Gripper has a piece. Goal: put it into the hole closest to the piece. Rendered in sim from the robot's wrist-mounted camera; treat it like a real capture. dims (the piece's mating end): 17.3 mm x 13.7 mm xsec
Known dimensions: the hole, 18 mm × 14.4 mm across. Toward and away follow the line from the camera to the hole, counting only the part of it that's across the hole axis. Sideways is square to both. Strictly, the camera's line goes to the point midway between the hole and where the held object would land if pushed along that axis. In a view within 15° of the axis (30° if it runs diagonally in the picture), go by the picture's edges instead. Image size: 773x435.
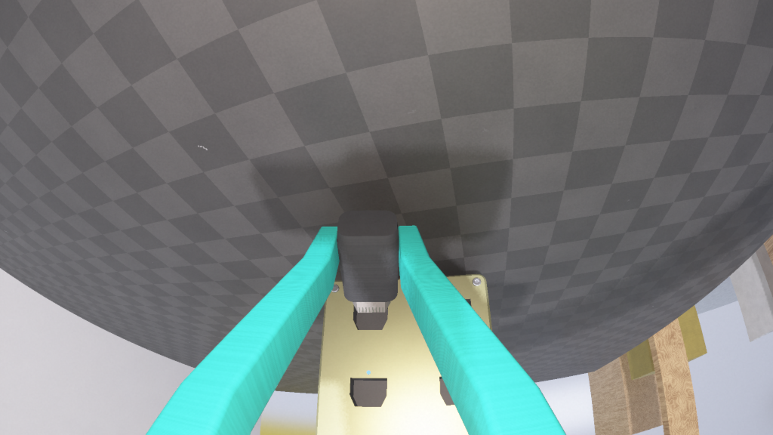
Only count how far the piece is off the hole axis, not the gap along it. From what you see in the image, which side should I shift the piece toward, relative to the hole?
The left
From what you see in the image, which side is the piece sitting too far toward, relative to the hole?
The right
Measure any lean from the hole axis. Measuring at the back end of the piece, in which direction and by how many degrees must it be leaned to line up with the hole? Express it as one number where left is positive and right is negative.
+13°
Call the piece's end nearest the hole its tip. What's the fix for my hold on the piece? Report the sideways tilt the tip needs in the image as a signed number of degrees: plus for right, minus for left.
13°
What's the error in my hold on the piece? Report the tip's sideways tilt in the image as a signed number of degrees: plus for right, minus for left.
-13°
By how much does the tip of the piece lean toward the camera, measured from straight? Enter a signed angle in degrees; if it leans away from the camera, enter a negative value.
13°
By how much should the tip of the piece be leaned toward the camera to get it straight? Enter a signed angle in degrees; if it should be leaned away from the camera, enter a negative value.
-13°
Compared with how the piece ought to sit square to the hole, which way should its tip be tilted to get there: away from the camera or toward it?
Away from the camera
